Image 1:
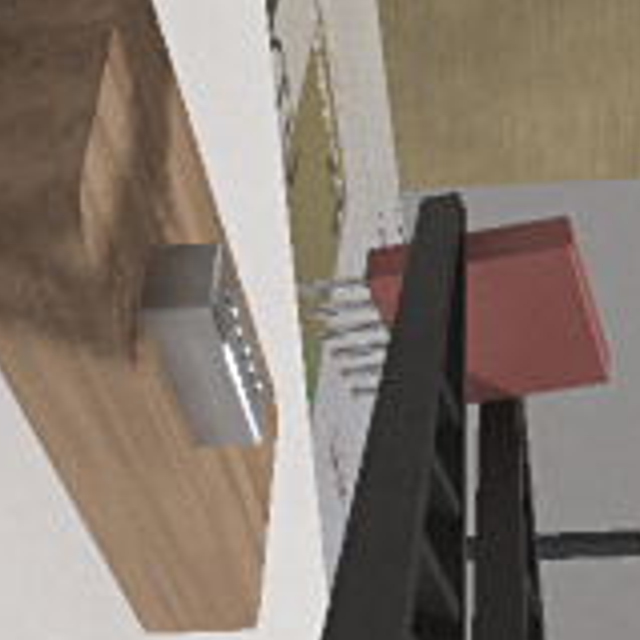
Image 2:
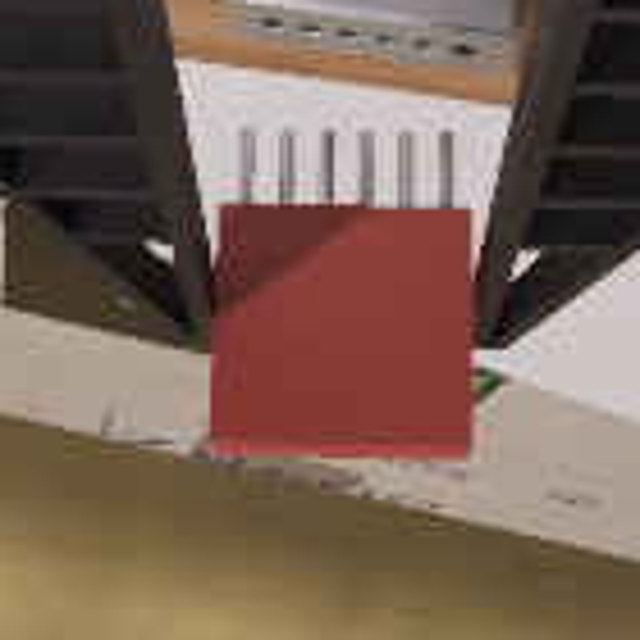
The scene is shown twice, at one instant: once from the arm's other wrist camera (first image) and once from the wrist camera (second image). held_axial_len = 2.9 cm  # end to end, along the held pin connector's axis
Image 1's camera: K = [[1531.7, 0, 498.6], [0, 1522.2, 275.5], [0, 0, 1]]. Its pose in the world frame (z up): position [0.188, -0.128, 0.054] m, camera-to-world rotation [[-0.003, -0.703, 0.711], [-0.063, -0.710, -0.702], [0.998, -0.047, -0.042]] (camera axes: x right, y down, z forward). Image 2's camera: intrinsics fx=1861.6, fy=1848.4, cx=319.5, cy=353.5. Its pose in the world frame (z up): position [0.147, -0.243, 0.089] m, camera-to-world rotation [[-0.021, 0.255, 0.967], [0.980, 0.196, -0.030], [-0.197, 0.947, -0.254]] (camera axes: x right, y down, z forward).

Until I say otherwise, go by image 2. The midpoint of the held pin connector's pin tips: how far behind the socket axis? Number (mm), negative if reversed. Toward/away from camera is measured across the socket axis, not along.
0

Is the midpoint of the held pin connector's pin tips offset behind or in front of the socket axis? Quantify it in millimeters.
0 mm

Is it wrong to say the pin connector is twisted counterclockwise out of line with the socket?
Yes

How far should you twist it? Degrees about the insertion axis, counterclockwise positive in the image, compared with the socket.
+5.0

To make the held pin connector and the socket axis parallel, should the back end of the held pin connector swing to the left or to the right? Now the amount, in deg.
Left, 9.9 deg
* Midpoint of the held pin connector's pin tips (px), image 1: (327, 344)
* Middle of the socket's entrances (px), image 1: (242, 347)
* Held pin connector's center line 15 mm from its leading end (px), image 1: (461, 322)
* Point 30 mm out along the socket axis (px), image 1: (517, 335)
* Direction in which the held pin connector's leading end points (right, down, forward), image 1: [-0.97, 0.16, 0.17]
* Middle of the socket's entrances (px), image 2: (367, 37)
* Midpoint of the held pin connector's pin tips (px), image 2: (347, 132)
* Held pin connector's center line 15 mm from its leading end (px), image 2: (343, 293)
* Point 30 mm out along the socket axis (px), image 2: (300, 351)
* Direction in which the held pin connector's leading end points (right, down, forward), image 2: [0.02, -0.96, 0.27]
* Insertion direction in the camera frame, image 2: [0.20, -0.95, 0.25]
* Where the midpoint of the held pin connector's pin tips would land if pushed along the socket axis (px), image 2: (367, 37)
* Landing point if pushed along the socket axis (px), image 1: (242, 348)

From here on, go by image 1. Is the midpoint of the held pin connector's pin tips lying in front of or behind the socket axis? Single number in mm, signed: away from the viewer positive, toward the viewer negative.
0
